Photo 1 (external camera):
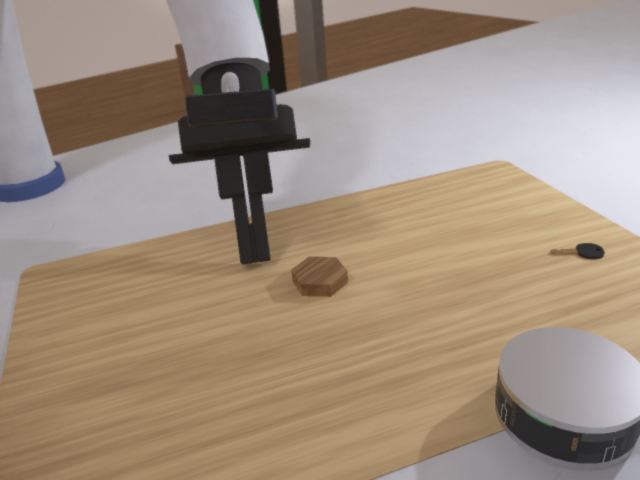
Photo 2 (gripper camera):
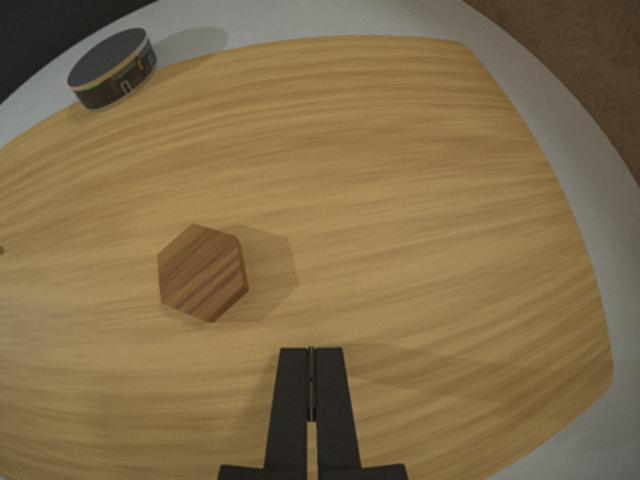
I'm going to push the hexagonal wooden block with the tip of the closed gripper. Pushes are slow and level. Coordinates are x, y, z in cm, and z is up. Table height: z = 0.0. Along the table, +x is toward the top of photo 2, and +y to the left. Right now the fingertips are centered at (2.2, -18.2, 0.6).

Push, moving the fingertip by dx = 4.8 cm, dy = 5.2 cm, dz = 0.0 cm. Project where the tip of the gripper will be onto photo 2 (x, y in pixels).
(211, 252)

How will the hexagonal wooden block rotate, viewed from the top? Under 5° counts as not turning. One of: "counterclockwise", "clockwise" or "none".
counterclockwise
